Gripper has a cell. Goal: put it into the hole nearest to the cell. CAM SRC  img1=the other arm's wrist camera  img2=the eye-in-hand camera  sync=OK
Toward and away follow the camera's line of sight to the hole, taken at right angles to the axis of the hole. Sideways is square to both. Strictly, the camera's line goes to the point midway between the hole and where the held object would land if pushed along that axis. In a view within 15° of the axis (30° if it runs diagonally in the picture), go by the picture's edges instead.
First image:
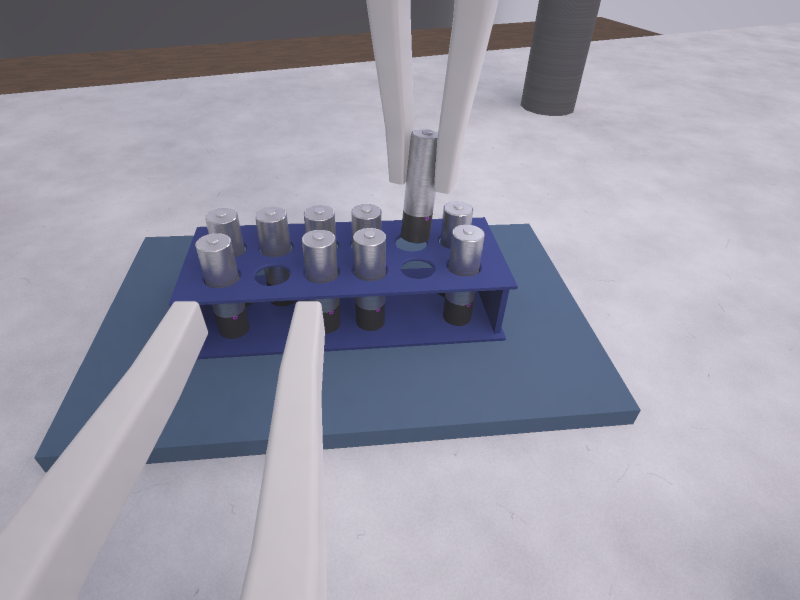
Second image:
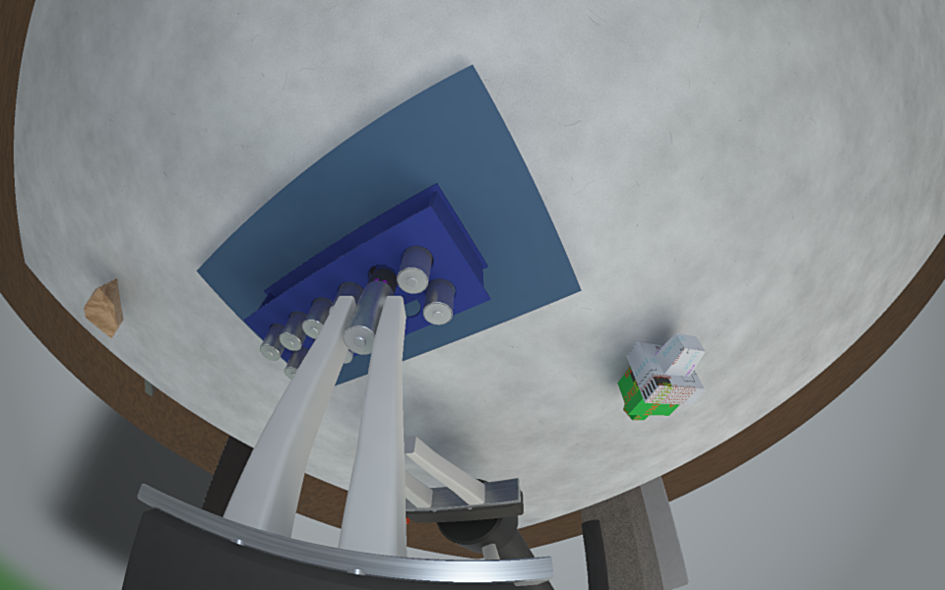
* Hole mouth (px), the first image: (411, 241)
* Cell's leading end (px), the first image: (415, 237)
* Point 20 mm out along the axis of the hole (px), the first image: (413, 205)
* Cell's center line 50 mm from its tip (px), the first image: (427, 133)
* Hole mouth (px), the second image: (382, 278)
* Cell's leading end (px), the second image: (384, 280)
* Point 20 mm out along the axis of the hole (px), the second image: (373, 302)
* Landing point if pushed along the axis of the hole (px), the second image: (385, 277)
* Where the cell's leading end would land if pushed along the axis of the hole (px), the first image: (414, 242)
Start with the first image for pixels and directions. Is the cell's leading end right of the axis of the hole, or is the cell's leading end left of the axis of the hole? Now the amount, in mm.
Right, 1.7 mm
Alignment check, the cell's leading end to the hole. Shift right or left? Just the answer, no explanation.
Left
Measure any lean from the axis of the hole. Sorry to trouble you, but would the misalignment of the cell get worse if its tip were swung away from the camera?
No
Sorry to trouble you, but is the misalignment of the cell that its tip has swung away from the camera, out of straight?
No
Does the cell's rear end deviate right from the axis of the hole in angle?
Yes
